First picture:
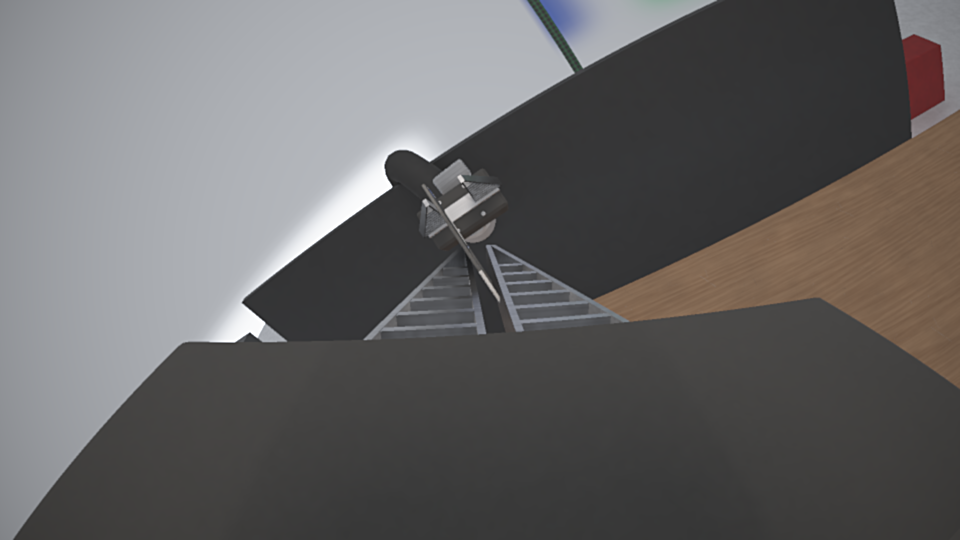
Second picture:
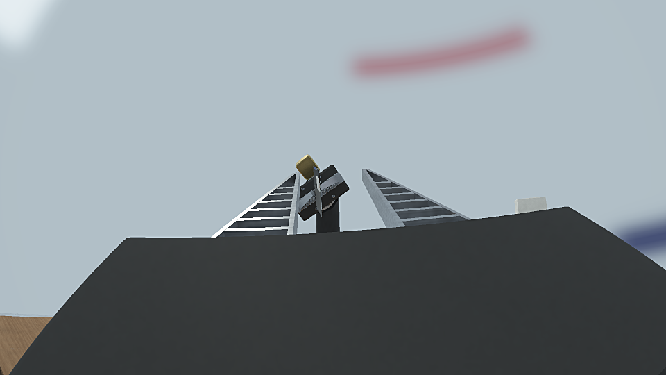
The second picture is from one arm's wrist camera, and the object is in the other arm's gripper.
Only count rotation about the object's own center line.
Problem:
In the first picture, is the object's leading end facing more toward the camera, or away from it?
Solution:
away
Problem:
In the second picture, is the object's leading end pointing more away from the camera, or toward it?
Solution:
toward
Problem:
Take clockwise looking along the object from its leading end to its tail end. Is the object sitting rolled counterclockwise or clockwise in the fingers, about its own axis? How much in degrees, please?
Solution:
clockwise, 31°
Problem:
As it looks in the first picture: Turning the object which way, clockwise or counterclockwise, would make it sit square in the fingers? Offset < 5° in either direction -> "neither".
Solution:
clockwise
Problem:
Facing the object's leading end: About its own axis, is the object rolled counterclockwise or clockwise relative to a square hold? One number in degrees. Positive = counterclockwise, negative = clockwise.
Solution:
-31
